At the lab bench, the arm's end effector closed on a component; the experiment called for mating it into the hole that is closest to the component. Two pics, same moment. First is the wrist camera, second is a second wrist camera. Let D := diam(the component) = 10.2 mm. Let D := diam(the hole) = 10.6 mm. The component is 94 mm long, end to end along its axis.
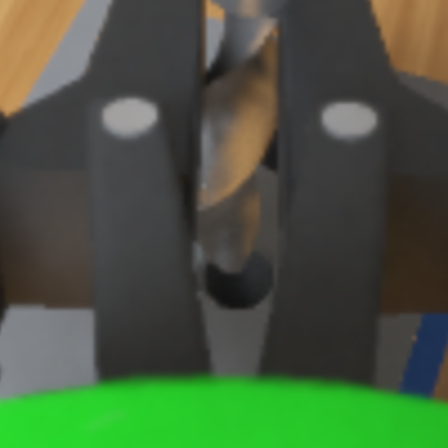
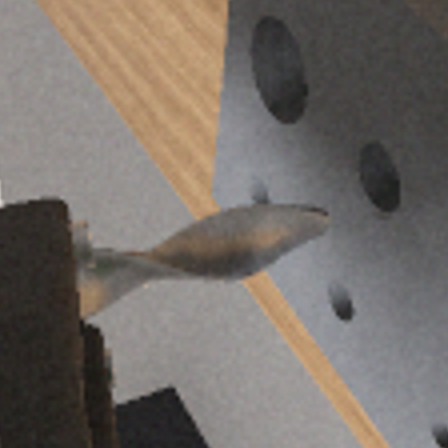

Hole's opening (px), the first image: (238, 274)
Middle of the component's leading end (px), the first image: (218, 246)
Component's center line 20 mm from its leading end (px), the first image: (228, 163)
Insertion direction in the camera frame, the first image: [0.00, 0.65, 0.76]
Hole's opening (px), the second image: (374, 179)
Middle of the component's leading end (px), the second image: (312, 223)
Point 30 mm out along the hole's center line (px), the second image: (183, 241)
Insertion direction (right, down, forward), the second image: [0.94, -0.31, 0.13]
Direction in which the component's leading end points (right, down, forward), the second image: [0.96, -0.25, 0.16]
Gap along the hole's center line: 11 mm
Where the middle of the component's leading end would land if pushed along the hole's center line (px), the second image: (381, 201)
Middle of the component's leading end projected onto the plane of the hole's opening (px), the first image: (218, 284)
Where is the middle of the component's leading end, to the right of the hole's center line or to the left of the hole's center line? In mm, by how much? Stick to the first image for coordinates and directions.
Left, 3 mm
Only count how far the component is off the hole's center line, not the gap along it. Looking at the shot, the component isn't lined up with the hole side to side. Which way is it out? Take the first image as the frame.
Left
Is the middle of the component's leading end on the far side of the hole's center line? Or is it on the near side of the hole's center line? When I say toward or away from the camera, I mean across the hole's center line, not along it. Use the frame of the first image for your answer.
Near side
